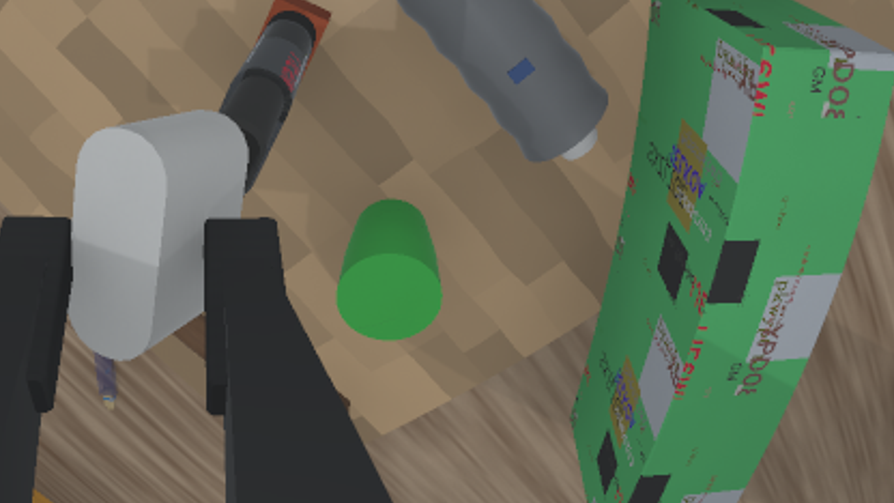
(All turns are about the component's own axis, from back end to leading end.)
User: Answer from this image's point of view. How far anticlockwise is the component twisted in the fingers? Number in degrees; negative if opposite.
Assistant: -7

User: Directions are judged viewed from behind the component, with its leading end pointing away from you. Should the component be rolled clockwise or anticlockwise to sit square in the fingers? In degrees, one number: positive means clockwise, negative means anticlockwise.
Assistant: -7
